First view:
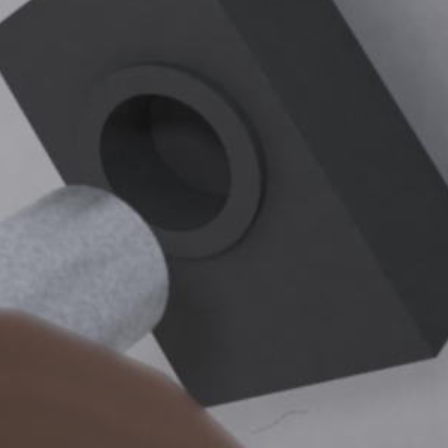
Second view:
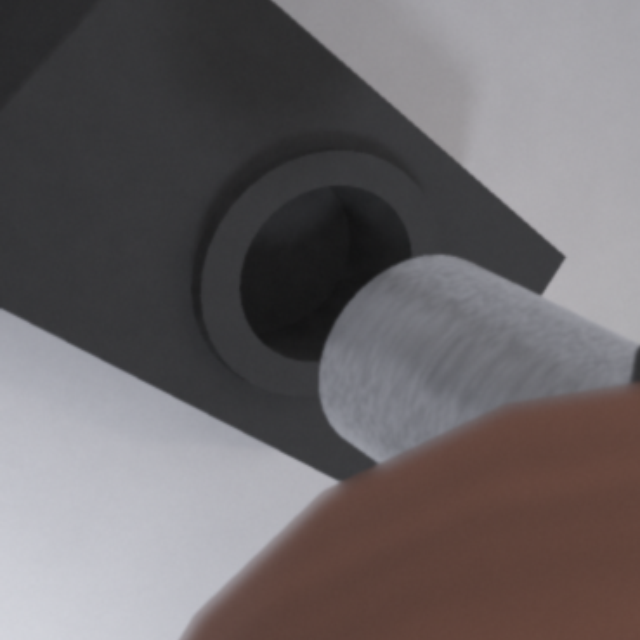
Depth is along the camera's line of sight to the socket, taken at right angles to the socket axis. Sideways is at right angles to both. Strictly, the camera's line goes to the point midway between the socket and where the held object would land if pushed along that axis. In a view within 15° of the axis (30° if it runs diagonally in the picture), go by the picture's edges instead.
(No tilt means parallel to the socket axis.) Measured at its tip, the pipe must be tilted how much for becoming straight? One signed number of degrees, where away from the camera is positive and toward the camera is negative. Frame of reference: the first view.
-4.4°
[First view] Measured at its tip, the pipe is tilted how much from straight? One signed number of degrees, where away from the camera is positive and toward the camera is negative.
+4.4°
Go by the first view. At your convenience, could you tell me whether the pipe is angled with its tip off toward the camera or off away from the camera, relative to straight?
Away
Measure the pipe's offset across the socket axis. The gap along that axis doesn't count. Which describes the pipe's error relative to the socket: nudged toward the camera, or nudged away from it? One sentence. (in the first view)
It's nudged toward the camera.
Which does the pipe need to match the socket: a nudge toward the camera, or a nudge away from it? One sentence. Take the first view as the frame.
It needs a nudge away from the camera.
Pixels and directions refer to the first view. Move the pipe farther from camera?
Yes
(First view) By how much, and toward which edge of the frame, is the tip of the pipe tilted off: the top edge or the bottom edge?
2.5° toward the bottom edge
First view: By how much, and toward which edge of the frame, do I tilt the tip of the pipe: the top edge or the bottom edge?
2.5° toward the top edge
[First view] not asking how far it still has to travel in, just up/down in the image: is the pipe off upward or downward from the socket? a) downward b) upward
a
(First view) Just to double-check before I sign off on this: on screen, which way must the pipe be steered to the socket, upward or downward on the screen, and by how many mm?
Upward, 8.5 mm
